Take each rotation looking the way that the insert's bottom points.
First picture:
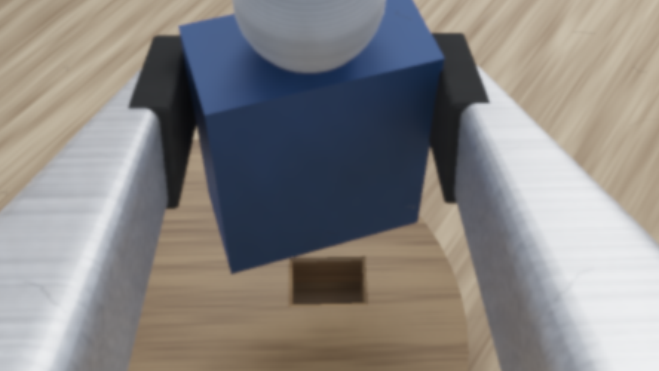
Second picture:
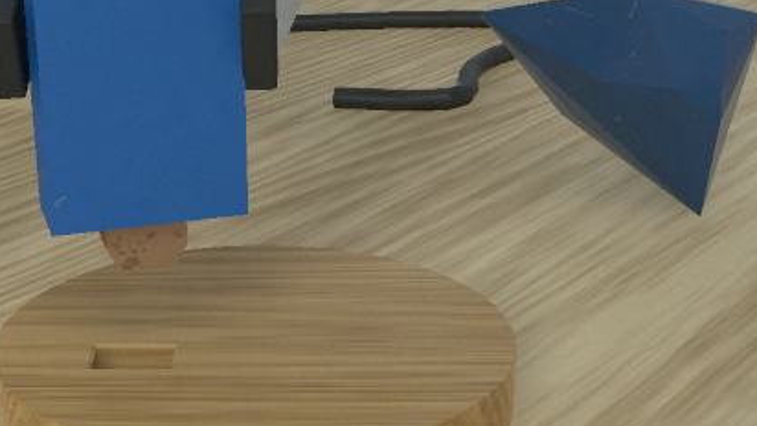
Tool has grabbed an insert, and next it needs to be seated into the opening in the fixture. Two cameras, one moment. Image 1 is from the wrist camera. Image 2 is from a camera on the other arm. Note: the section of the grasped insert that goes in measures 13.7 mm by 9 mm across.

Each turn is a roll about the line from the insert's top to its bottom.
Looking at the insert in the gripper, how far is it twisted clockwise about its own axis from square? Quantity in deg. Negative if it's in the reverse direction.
-16.3

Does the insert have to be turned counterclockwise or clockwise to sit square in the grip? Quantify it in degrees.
Clockwise, 16.3°
